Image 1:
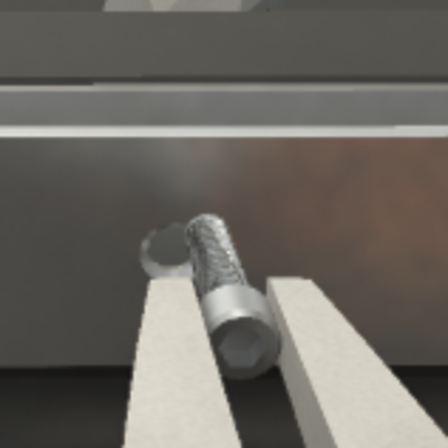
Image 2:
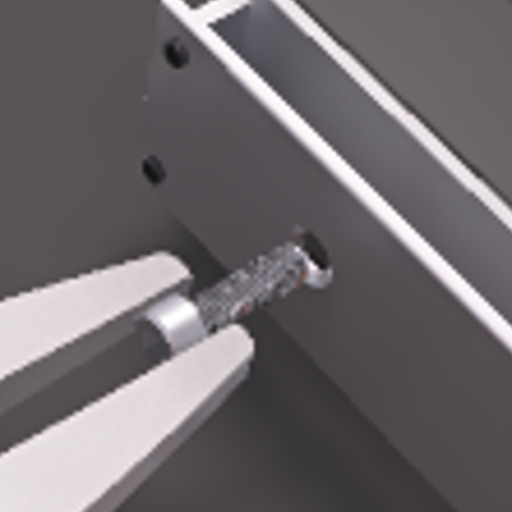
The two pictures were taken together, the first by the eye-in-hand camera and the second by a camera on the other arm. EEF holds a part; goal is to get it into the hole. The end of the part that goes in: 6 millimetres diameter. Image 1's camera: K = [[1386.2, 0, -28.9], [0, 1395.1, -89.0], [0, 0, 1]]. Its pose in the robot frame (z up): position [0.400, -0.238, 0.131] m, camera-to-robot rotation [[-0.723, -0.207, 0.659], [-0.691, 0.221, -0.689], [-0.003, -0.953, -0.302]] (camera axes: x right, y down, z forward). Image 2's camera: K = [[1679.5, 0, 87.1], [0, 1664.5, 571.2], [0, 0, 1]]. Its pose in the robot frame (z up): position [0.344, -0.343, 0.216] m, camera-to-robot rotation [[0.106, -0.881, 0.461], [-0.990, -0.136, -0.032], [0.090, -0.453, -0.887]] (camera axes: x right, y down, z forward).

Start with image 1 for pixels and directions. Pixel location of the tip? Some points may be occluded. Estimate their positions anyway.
x=206, y=234
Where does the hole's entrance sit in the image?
x=174, y=253
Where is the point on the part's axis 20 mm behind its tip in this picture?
x=235, y=325
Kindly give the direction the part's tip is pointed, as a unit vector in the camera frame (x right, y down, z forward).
[0.00, -0.30, 0.95]
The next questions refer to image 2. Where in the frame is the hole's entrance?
x=308, y=257
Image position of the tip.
x=295, y=262
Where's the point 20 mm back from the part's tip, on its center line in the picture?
x=180, y=330
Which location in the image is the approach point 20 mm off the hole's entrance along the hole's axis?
x=199, y=322
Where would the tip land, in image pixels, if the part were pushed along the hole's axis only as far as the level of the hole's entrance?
x=333, y=239
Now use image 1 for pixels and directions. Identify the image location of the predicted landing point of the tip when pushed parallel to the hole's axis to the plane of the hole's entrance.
x=198, y=206
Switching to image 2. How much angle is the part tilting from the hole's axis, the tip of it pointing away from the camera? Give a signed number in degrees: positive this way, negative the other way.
0
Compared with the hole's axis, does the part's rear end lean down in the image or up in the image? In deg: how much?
0 degrees
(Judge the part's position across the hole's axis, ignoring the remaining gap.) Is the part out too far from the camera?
No
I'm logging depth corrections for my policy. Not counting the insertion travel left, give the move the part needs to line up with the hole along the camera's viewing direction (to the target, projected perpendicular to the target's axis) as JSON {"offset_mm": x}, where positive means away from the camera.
{"offset_mm": 7.7}
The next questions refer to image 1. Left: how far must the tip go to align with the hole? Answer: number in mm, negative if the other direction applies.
+4.8
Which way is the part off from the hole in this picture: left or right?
right
